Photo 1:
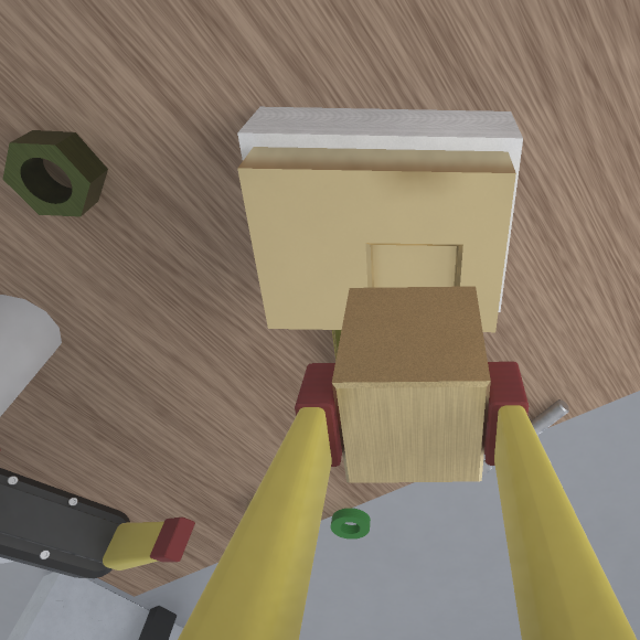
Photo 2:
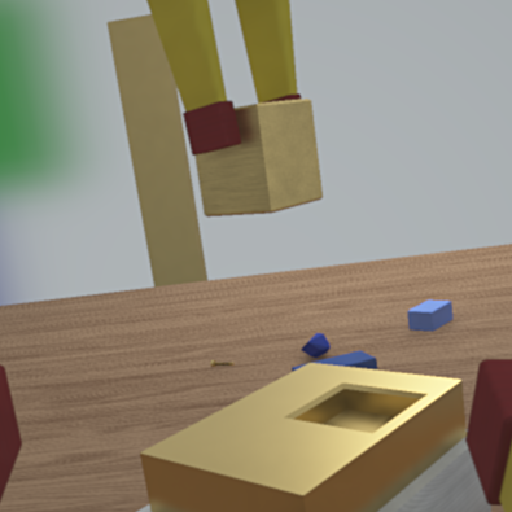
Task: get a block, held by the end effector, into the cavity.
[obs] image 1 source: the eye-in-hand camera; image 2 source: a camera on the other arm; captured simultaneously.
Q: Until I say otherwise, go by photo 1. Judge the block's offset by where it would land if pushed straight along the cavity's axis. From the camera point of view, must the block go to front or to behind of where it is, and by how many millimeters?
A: To behind, 36 mm

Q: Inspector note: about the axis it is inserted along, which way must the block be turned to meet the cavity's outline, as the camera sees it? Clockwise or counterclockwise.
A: clockwise
